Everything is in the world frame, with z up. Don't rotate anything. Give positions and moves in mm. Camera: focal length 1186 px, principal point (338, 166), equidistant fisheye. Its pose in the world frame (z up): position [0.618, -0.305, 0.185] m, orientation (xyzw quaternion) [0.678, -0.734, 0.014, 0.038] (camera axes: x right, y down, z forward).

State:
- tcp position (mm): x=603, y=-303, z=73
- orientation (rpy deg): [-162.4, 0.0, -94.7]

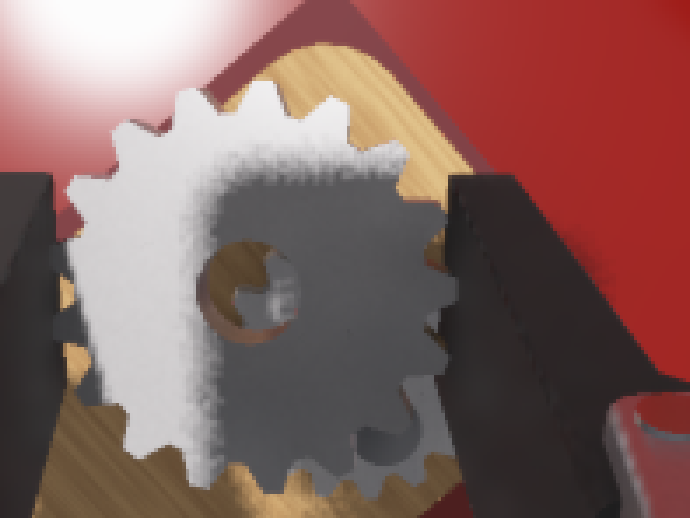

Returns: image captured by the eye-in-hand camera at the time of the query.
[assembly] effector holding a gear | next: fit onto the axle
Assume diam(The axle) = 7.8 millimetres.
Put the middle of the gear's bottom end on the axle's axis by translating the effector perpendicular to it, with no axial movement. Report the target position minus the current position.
x=-18, y=-12, z=0
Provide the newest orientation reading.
[-162.4, 0.0, -94.7]
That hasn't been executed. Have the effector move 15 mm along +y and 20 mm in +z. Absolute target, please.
x=603, y=-288, z=93
